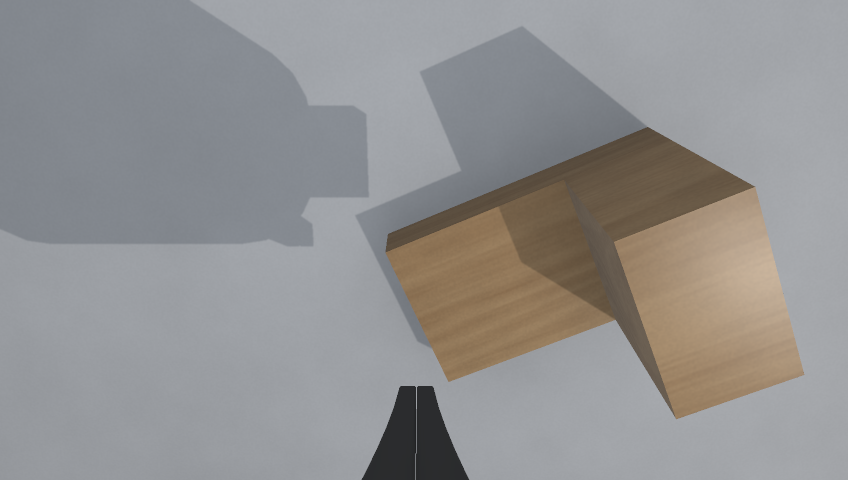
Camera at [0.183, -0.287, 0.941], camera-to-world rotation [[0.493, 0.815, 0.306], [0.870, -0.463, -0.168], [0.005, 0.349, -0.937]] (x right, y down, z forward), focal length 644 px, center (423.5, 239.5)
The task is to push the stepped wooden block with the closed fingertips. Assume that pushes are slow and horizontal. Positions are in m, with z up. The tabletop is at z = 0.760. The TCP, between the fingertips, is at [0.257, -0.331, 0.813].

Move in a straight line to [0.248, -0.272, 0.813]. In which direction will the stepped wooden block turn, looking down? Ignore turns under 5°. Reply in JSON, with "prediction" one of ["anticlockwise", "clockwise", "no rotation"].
{"prediction": "clockwise"}

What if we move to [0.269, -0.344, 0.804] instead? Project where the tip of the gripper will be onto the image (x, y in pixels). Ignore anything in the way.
[394, 430]

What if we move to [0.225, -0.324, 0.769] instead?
[380, 210]
